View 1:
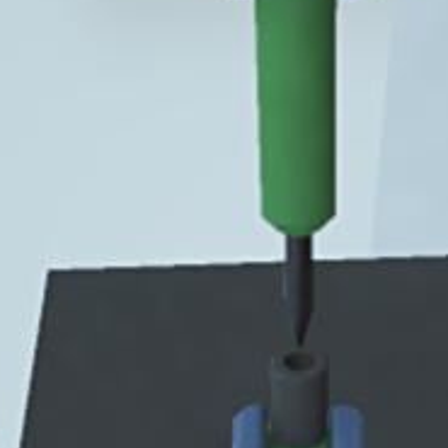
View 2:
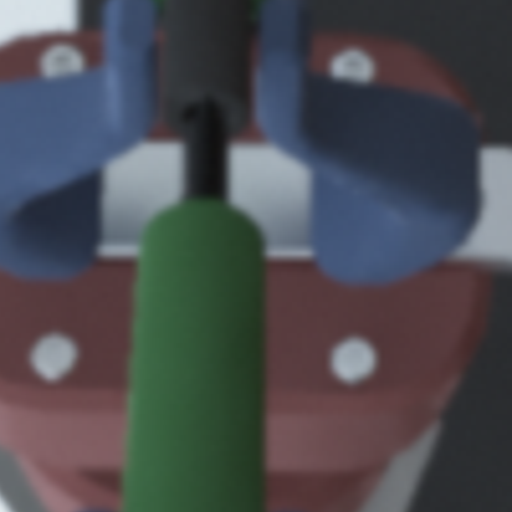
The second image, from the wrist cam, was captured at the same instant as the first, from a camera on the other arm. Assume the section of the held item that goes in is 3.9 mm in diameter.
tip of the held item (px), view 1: x=300, y=346
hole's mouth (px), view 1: x=299, y=361
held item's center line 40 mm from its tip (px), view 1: x=296, y=52
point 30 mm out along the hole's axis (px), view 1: x=299, y=164
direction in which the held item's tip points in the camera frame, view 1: [0.01, 0.91, 0.42]
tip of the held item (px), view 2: x=208, y=96
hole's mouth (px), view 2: x=206, y=117
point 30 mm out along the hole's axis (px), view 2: x=202, y=414
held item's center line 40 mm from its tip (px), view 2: x=196, y=441
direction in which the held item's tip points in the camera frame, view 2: [0.00, -0.70, 0.71]
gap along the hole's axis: 0.2 mm
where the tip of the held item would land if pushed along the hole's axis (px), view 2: x=208, y=94
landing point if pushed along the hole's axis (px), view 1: x=300, y=347
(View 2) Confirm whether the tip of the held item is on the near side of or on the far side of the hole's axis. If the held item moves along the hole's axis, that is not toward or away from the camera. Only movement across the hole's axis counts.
near side
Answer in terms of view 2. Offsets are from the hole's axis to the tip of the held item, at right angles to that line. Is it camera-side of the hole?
Yes.
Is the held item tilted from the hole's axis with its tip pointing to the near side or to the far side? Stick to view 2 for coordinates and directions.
far side
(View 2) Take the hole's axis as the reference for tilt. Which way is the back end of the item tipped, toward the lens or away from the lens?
Toward the lens
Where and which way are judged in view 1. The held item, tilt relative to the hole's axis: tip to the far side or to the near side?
near side
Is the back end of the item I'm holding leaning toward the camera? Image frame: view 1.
No.
